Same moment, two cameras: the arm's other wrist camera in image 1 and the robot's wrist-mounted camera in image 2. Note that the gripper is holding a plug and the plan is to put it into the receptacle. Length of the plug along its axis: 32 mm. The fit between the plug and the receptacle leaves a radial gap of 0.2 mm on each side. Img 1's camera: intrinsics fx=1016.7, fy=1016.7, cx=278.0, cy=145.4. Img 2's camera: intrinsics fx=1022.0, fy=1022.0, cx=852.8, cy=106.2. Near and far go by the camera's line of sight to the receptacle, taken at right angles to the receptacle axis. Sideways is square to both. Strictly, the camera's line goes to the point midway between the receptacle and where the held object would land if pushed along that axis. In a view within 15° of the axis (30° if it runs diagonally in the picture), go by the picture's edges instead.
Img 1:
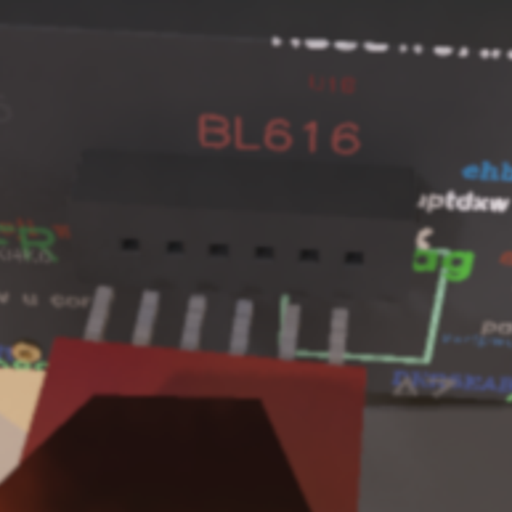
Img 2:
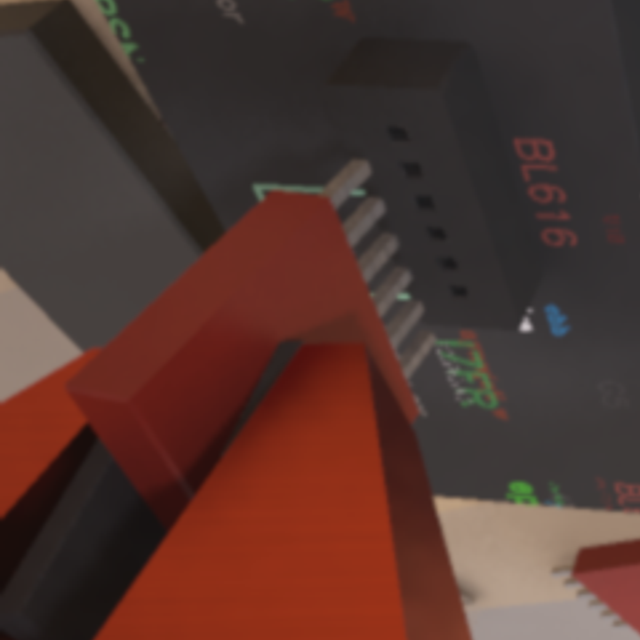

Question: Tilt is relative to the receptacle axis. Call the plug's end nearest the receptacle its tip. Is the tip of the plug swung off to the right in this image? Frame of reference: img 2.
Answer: Yes.

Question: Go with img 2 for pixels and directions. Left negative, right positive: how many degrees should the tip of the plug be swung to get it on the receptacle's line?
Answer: -8°

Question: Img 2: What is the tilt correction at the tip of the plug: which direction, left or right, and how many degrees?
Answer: Left, 8°

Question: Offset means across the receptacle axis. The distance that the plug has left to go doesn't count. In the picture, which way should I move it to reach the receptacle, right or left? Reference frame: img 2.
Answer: right

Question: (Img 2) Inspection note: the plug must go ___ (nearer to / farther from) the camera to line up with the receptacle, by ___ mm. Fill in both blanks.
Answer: Farther from, 1.2 mm

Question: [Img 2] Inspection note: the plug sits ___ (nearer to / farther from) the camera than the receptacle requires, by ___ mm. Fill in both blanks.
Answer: Nearer to, 1.2 mm
